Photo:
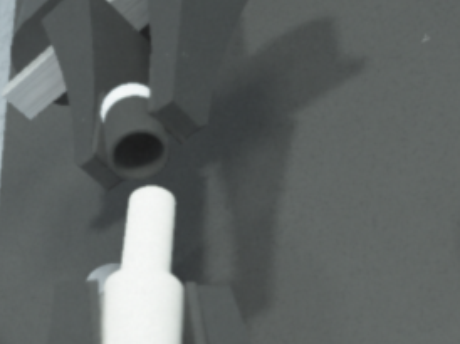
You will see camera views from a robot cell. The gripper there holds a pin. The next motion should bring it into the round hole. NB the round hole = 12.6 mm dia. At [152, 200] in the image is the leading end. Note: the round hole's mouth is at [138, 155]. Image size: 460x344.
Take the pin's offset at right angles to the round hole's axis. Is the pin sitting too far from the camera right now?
No
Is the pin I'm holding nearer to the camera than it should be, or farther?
It's nearer than it should be.
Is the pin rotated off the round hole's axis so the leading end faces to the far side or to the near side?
Near side
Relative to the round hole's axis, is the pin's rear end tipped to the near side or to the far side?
Far side
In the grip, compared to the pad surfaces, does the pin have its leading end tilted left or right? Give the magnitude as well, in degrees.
9° right
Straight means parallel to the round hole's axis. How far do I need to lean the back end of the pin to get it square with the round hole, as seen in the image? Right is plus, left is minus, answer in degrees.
12°
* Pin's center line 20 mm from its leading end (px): [145, 274]
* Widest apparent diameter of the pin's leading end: 40 px
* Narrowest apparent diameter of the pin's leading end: 27 px
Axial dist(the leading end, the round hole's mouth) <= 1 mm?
No
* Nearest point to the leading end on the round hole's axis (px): [150, 216]
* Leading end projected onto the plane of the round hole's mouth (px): [140, 141]
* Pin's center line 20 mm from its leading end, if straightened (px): [164, 259]
